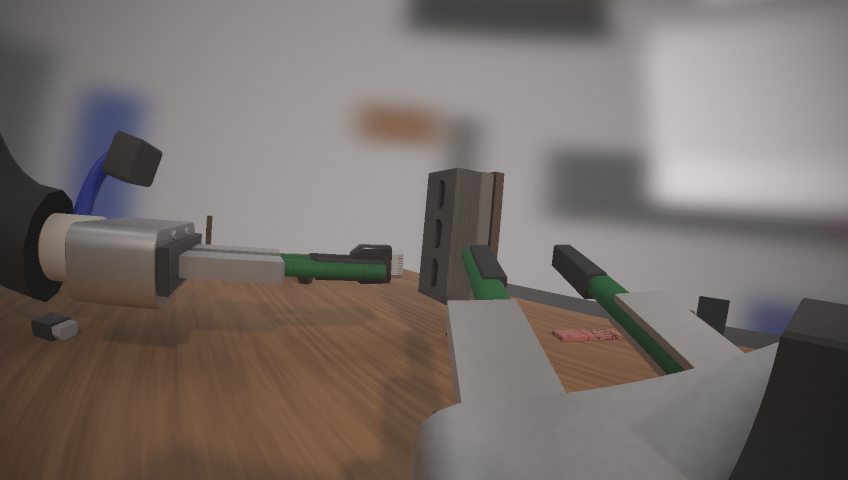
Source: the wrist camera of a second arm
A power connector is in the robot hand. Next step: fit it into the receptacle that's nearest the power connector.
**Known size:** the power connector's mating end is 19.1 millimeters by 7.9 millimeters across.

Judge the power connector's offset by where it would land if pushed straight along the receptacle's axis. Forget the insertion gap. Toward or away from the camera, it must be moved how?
Toward the camera
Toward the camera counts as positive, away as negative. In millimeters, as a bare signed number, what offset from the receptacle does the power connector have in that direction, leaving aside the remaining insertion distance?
-4
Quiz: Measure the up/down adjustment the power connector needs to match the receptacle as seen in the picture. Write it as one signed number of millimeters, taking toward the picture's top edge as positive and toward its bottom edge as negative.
-6 mm
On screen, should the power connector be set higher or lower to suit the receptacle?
lower
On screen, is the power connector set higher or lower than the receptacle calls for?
higher
